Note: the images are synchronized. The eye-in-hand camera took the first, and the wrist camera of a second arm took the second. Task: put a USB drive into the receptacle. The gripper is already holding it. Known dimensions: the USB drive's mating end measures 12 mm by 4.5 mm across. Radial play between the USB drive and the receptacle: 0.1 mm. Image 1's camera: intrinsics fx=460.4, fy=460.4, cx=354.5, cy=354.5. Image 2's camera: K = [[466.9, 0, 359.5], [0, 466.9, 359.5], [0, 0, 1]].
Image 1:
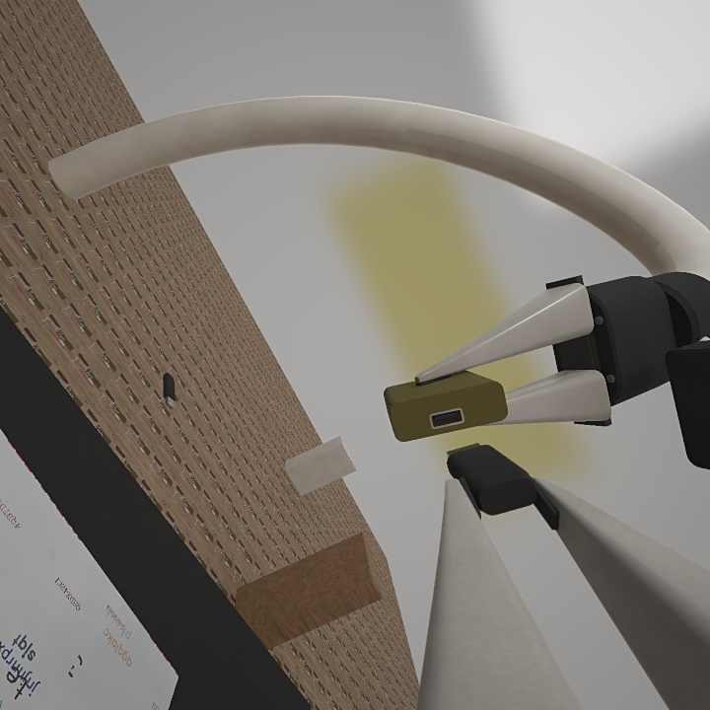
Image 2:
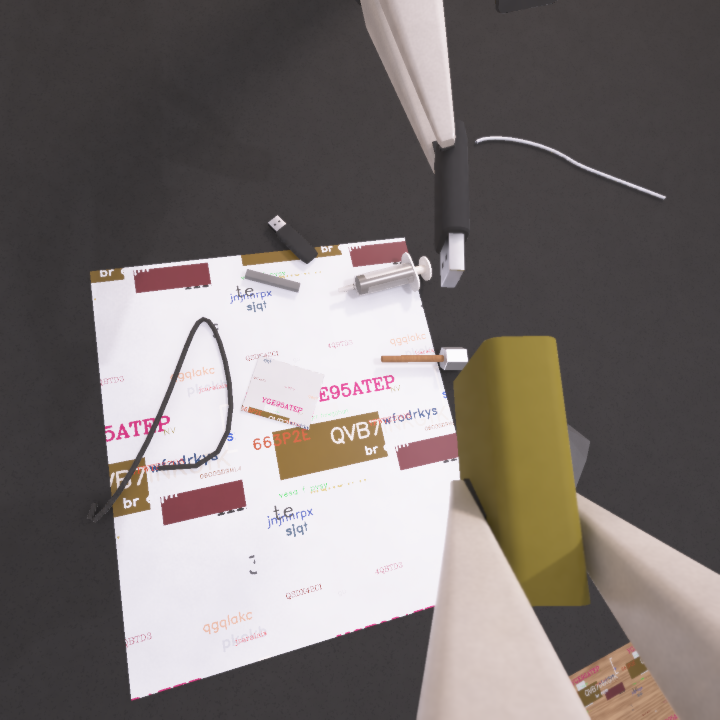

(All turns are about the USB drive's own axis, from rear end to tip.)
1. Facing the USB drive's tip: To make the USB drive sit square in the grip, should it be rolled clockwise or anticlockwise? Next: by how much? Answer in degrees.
anticlockwise, 15°

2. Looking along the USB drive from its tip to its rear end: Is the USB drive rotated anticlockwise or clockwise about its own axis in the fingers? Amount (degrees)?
clockwise, 15°

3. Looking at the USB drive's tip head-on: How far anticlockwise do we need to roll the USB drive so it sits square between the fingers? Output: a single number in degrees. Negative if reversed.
15

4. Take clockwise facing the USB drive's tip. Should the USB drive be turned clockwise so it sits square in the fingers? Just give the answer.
no
